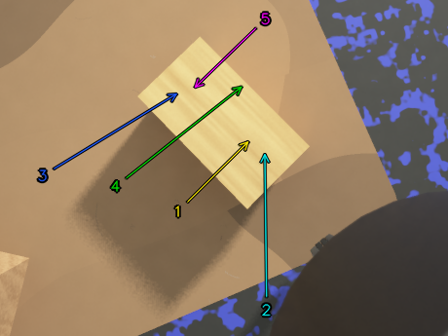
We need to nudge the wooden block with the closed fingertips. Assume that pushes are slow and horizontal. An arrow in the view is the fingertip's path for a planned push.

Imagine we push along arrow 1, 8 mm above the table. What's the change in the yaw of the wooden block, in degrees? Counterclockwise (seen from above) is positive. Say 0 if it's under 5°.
34
